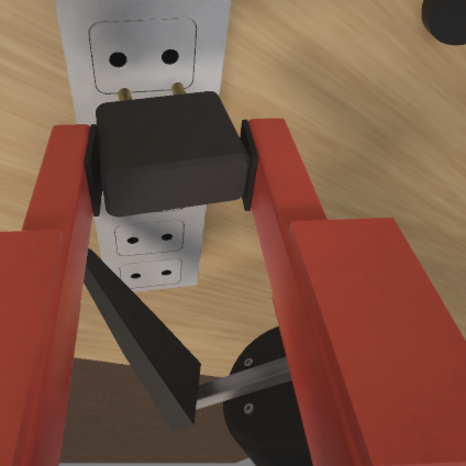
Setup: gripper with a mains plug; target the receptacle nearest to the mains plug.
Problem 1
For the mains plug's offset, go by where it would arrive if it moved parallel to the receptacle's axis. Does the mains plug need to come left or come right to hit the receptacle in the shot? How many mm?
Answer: Left, 0.7 mm

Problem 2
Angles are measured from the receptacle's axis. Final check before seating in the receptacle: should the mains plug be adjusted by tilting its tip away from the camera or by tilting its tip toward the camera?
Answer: It should be adjusted by tilting its tip 4° toward the camera.

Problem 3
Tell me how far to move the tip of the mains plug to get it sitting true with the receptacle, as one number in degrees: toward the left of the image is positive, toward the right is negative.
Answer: -4°

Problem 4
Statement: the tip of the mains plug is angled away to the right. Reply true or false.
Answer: false

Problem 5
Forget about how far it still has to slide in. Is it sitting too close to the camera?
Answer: No
